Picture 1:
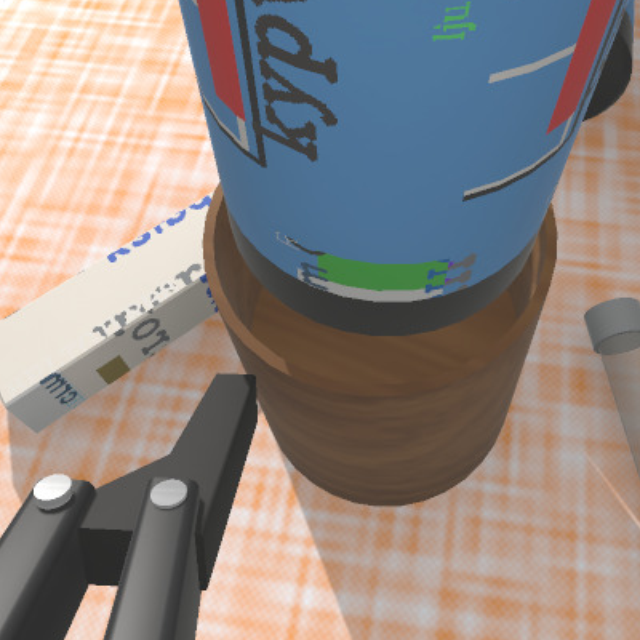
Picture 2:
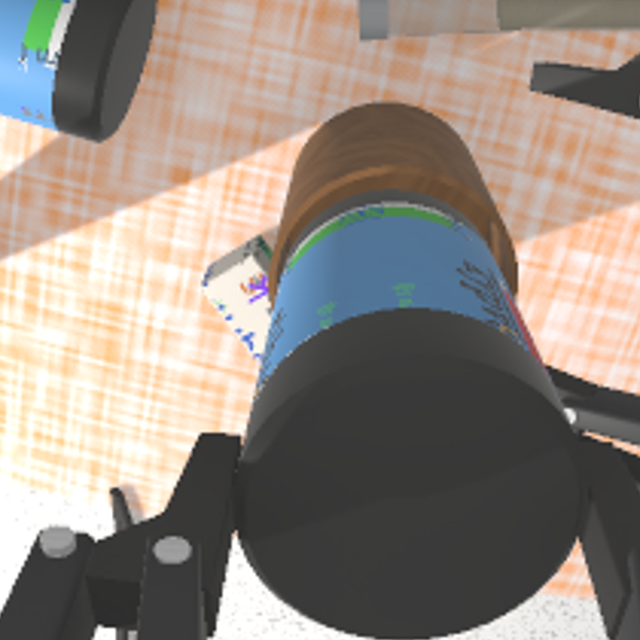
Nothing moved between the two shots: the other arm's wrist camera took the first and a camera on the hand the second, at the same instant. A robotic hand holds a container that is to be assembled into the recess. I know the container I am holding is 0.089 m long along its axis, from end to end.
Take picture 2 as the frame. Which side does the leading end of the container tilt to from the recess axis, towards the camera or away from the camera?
Away
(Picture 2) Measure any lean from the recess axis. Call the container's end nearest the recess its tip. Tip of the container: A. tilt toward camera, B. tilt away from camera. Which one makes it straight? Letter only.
A
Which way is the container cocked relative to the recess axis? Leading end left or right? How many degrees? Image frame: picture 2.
Left, 1°
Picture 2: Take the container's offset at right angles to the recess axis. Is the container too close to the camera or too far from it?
Too close
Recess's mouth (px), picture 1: (379, 224)
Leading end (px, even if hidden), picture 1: (384, 198)
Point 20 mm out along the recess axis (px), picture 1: (376, 154)
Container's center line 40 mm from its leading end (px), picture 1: (397, 23)
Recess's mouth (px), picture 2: (394, 287)
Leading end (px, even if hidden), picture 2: (389, 293)
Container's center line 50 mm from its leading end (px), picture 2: (400, 393)
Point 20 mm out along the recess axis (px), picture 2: (397, 324)
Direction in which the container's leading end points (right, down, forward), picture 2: [0.04, -0.28, 0.96]
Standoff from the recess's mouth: 6 mm
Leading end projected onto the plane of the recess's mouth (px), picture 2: (388, 283)
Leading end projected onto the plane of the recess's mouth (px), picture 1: (384, 216)
